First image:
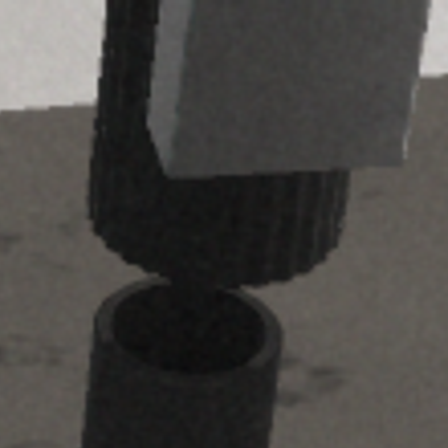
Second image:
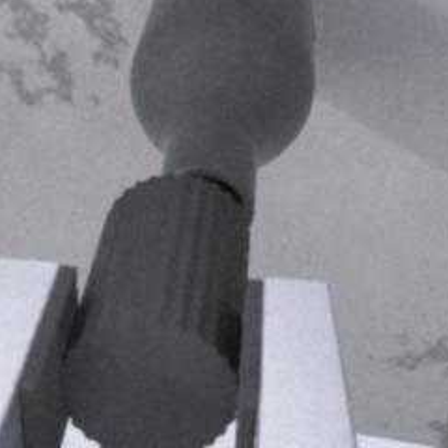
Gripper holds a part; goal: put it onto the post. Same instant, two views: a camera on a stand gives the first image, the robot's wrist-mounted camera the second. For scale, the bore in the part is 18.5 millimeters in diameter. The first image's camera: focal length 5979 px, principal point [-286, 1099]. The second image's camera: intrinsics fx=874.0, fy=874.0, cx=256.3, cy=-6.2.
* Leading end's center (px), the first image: [214, 214]
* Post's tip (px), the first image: [188, 327]
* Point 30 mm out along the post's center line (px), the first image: [223, 41]
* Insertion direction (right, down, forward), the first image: [-0.04, 0.73, 0.68]
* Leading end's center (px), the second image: [177, 235]
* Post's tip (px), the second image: [204, 210]
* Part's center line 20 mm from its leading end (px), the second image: [160, 329]
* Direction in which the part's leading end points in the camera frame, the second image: [0.03, -0.38, 0.93]
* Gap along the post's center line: 10 mm
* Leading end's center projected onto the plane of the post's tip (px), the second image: [184, 198]
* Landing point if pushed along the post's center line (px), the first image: [203, 304]

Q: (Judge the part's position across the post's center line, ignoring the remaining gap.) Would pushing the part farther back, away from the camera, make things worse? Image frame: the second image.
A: No

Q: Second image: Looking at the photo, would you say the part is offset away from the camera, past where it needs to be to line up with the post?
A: No

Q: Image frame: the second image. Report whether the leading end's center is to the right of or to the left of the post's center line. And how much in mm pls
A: Left, 4 mm

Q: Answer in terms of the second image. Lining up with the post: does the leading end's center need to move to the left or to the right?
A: Right

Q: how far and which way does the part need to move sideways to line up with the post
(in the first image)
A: 1 mm left

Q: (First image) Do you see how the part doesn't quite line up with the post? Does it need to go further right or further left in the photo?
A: It needs to go further left.

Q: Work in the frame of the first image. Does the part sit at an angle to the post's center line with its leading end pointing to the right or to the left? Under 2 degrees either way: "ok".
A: ok
